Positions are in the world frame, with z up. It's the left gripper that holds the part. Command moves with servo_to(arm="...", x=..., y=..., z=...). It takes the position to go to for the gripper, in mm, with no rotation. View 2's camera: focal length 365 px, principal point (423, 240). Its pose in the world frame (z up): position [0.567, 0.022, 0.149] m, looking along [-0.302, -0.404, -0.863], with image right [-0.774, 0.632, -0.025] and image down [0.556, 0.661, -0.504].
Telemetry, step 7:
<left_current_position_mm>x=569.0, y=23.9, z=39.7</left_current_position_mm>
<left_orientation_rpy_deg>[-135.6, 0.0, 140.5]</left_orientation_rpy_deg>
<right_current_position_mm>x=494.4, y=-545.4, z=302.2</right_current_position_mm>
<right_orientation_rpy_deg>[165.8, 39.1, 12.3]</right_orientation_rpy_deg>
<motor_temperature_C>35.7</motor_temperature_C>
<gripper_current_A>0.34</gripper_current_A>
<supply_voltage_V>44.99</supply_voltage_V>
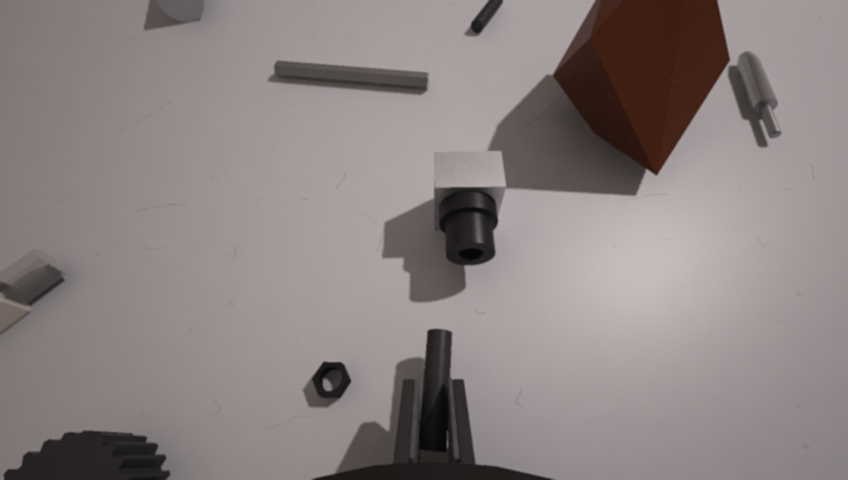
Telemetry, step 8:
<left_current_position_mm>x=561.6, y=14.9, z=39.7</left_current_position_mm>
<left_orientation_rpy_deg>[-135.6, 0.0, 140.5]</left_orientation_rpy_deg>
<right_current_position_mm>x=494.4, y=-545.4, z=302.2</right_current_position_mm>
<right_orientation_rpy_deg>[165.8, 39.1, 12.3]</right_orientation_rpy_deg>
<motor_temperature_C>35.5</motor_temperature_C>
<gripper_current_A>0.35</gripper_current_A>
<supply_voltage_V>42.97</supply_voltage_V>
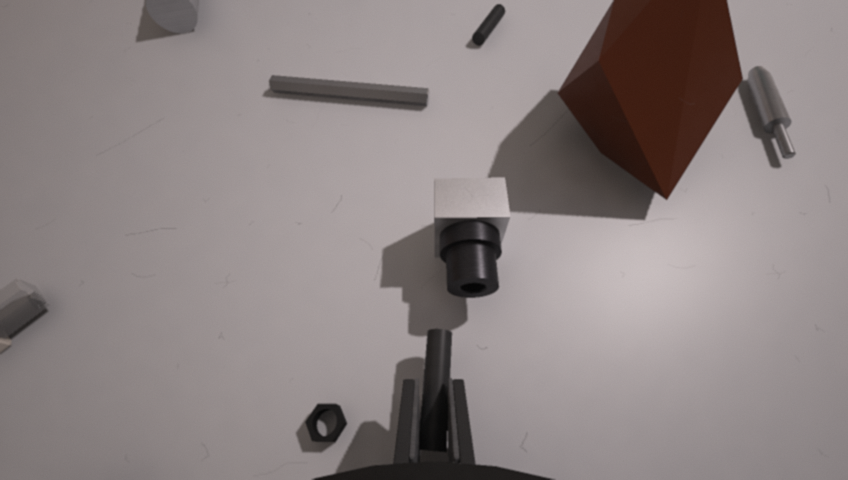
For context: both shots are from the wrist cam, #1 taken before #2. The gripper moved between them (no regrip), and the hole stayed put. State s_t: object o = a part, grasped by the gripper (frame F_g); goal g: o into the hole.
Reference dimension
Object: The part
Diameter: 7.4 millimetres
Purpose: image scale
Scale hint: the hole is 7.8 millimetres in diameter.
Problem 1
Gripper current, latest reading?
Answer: 0.35 A
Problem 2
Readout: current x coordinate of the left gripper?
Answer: 561.6
